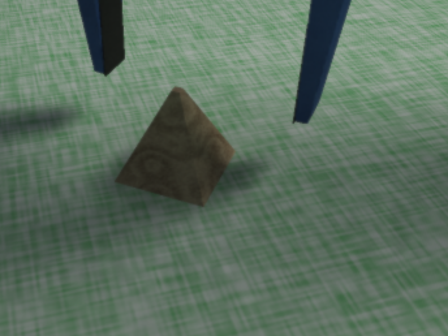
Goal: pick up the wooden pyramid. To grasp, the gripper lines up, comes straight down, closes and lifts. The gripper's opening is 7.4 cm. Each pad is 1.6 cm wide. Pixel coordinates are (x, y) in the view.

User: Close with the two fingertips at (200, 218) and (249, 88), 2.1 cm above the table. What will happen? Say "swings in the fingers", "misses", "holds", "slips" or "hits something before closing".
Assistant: misses
